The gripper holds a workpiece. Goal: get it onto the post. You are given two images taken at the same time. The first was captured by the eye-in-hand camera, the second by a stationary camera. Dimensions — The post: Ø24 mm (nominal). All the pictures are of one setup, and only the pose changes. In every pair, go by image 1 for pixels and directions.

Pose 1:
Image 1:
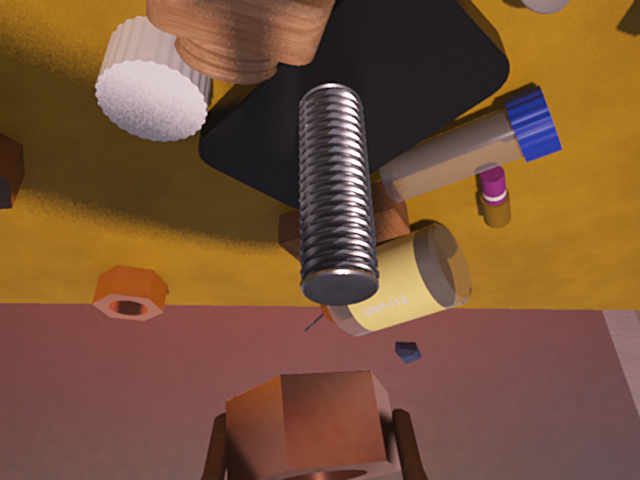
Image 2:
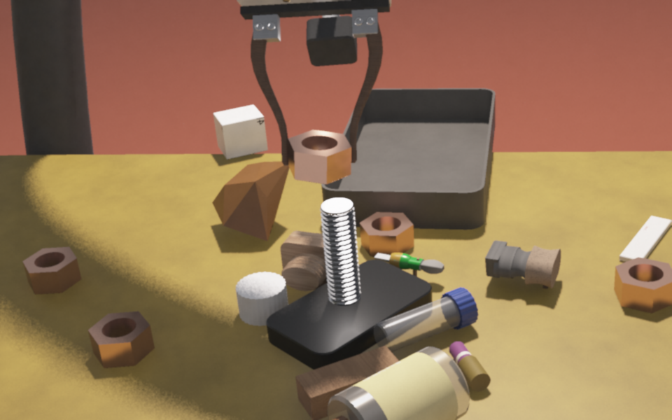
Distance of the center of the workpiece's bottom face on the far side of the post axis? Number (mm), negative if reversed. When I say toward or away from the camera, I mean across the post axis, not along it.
3.4
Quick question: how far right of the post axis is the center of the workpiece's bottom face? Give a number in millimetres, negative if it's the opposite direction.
-9.5
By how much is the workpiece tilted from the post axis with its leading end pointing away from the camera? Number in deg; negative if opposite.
0
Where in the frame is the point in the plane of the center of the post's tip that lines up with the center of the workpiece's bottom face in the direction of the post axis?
(308, 296)
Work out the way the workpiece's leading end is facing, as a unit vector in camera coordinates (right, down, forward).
[-0.12, -0.84, 0.53]

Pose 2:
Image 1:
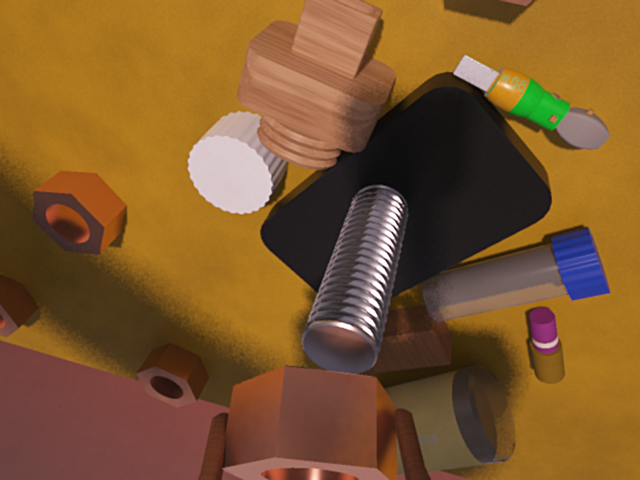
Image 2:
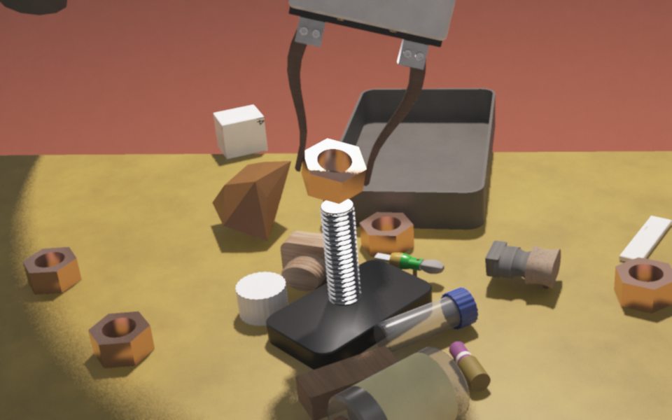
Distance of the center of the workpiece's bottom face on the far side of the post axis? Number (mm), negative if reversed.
-1.0
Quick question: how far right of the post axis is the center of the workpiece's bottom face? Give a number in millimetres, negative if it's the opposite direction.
-2.4
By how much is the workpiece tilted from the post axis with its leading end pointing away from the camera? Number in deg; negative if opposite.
-14
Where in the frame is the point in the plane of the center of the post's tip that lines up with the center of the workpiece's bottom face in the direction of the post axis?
(331, 346)
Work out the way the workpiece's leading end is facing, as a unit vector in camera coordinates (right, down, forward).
[0.06, -0.81, 0.58]

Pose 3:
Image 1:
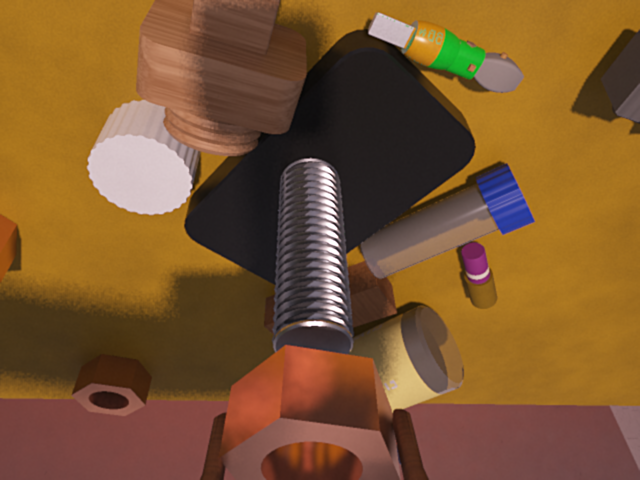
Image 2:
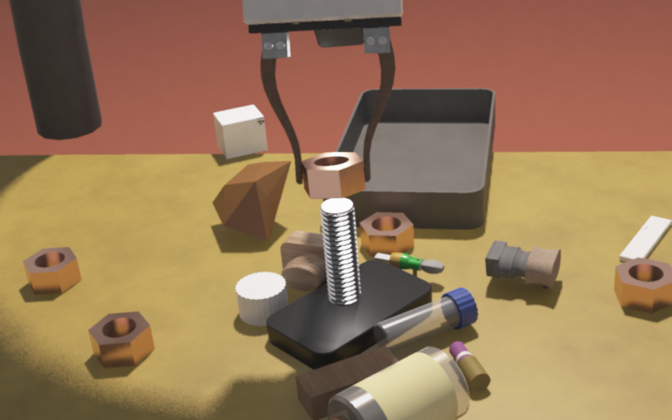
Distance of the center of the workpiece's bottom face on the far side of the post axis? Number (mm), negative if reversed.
2.9
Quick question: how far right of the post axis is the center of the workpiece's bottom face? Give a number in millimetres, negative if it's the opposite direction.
-0.3
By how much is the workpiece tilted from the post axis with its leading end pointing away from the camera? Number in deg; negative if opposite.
8
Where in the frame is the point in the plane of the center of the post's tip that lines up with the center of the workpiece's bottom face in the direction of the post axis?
(312, 352)
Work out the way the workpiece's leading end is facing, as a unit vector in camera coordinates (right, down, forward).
[0.01, -0.60, 0.80]
